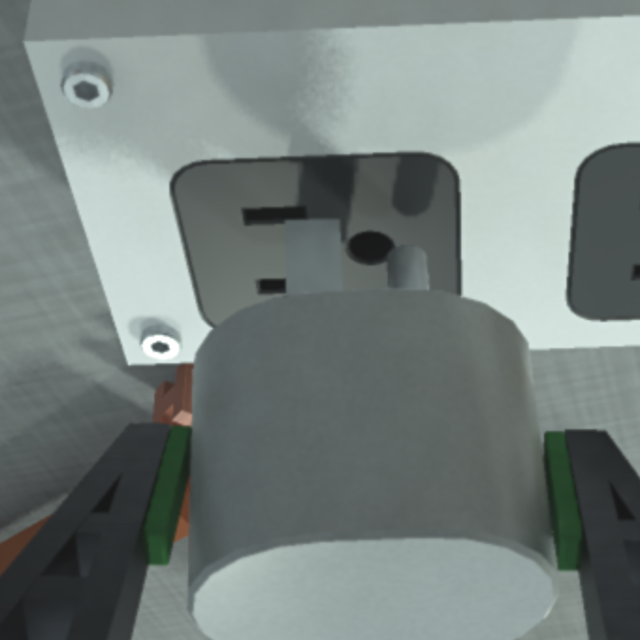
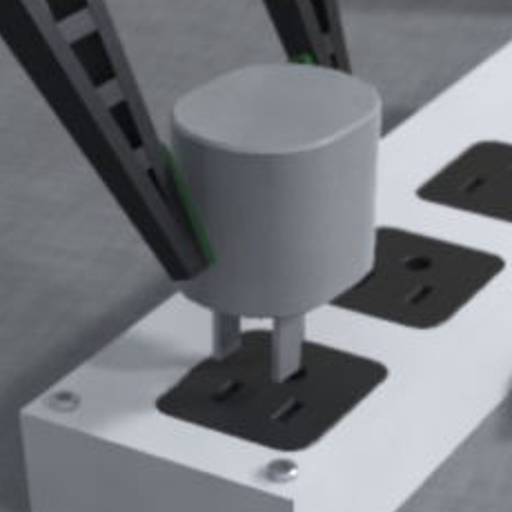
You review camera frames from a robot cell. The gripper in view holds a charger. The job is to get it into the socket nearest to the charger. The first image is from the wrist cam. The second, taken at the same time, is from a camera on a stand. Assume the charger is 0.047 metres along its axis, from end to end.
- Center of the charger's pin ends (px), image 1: (357, 256)
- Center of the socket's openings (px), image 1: (322, 250)
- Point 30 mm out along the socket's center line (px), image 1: (318, 451)
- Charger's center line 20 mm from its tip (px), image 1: (363, 392)
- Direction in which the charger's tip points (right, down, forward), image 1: [-0.06, -0.85, 0.52]
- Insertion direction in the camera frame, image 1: [-0.02, -0.84, 0.55]
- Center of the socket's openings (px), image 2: (273, 387)
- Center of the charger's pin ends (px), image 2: (272, 353)
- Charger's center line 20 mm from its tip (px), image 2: (274, 252)
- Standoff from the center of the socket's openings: 0.37 cm
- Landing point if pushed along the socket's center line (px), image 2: (273, 371)
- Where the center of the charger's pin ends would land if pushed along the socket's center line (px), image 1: (357, 233)

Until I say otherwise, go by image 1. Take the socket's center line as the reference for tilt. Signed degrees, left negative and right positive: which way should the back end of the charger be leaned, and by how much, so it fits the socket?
-2°

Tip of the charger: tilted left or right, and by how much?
Left by 2°

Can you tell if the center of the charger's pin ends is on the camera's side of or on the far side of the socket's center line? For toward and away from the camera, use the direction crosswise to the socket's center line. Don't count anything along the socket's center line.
Camera's side

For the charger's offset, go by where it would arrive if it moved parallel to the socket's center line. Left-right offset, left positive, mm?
-4.2 mm

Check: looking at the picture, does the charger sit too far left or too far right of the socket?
Too far right

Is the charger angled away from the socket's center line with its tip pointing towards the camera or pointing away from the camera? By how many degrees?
1° towards

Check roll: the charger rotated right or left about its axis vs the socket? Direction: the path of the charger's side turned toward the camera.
Right

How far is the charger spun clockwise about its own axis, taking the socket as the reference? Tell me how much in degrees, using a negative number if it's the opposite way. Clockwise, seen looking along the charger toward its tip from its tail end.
3
